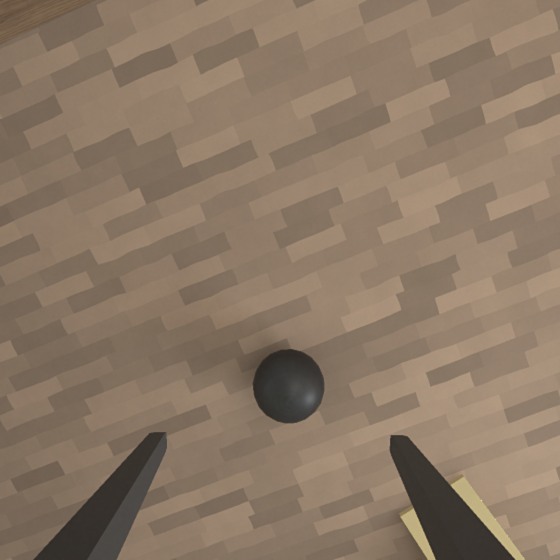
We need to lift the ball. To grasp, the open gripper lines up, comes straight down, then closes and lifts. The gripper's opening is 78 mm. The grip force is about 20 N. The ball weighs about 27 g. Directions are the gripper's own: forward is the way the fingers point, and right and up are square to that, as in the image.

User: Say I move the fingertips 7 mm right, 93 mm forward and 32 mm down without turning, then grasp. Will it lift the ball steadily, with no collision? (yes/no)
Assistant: yes
